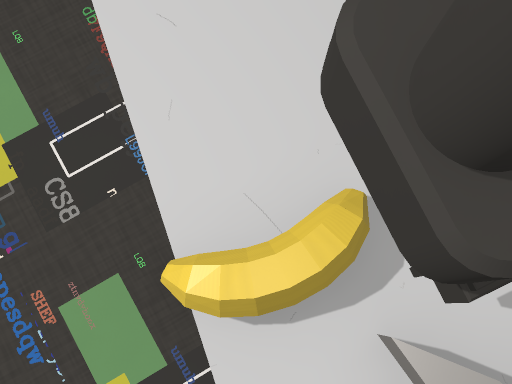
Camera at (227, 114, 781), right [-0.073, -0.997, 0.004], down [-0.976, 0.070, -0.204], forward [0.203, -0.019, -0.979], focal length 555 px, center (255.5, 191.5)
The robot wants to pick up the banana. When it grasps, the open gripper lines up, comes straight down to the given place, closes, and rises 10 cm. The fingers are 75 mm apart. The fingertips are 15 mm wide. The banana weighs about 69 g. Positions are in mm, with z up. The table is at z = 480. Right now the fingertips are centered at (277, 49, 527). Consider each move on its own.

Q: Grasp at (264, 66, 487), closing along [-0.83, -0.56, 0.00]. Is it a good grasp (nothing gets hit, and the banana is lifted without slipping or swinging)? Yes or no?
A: Yes

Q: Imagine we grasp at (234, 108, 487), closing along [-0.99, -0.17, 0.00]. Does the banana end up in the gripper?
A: Yes
